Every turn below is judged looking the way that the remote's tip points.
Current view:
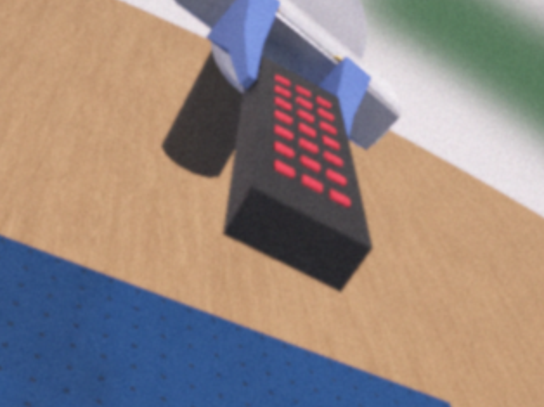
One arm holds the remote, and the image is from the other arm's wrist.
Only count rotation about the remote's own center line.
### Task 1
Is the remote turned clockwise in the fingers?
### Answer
yes
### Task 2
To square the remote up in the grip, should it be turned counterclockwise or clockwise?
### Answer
counterclockwise
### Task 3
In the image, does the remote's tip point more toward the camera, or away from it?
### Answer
toward
